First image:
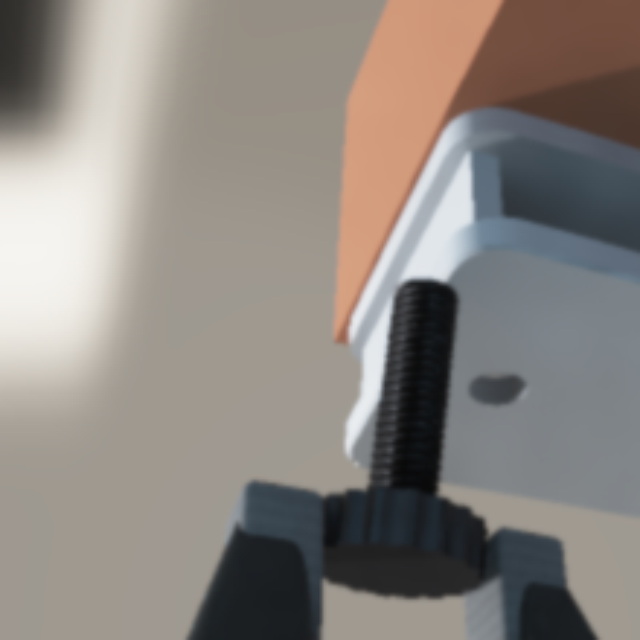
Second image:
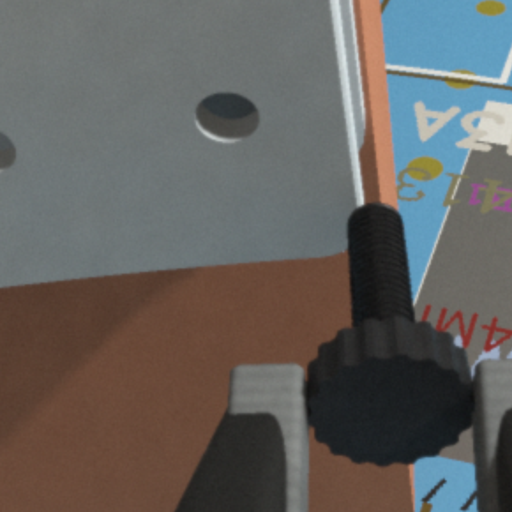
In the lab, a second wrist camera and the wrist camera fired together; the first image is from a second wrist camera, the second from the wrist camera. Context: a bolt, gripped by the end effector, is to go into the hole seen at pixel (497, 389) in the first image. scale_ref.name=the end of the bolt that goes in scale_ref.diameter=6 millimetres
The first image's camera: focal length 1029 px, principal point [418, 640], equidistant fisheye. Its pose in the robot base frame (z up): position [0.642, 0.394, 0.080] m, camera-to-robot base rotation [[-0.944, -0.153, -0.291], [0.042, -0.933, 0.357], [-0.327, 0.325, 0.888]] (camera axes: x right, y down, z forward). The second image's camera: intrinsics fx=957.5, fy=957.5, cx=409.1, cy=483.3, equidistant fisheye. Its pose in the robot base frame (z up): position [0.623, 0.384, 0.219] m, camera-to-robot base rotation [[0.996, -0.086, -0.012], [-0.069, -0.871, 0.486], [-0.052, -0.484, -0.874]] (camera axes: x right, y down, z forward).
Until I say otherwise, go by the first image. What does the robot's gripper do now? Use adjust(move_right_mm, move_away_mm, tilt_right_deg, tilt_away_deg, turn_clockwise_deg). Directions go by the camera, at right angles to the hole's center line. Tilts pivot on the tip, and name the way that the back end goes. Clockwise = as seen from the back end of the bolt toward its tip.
adjust(6.6, 18.2, 6, -6, 0)
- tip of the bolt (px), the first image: [426, 294]
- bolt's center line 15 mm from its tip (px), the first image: [408, 444]
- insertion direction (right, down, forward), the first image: [0.00, -0.94, 0.34]
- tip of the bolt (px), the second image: [374, 223]
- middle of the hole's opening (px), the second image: [226, 117]
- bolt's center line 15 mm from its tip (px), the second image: [383, 322]
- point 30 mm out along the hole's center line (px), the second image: [189, 371]
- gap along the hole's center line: 2 mm
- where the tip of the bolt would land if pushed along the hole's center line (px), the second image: [374, 212]
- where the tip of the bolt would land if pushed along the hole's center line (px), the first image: [426, 279]
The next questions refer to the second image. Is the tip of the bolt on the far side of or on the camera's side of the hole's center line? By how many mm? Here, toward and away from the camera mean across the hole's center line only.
far side, 12 mm
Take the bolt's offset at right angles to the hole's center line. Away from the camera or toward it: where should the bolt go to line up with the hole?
Toward it
